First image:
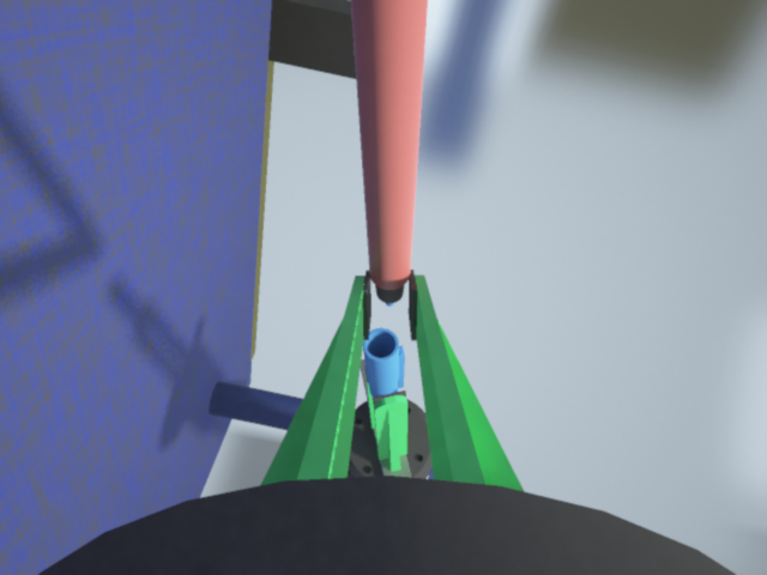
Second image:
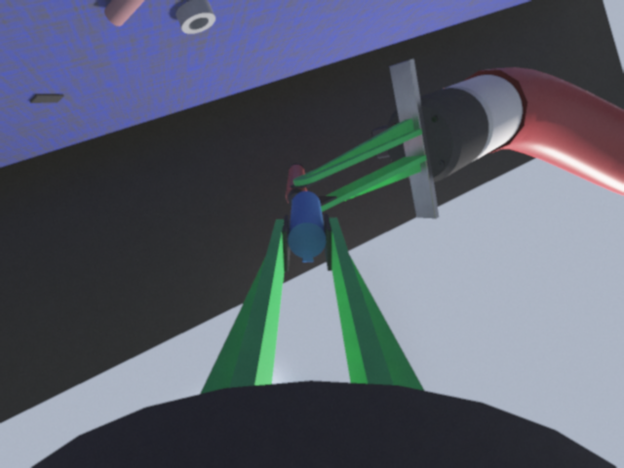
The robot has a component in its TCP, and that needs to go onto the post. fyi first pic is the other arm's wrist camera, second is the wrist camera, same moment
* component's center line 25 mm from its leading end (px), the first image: x=382, y=366
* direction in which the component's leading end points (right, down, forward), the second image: [0.02, -0.33, 0.94]
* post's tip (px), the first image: x=389, y=302
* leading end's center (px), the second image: x=306, y=204
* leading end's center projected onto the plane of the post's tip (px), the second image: x=305, y=195
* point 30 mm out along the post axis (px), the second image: x=296, y=218
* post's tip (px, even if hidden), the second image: x=296, y=204
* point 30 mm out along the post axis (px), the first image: x=389, y=338
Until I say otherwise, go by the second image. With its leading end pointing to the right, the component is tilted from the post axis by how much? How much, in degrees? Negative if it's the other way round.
+1
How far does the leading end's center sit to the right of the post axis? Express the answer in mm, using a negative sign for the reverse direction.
+5
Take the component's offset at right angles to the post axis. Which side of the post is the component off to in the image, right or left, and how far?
Right, 5 mm
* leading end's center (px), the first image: x=380, y=344
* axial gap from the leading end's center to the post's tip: 23 mm
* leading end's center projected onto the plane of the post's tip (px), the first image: x=379, y=317
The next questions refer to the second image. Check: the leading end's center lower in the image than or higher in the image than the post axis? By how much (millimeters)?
higher, 5 mm
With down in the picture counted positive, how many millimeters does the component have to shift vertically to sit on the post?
5 mm
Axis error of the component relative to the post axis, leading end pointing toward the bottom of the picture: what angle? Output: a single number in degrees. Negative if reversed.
-1
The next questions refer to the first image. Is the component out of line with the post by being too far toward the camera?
Yes
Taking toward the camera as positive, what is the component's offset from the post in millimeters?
6 mm
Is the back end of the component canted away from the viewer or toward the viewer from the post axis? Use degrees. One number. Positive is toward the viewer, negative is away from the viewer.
-1
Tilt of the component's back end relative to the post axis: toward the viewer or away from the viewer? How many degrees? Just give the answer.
away, 1 degree
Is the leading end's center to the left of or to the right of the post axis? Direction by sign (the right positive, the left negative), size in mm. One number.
-4
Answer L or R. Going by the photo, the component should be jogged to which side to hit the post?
R
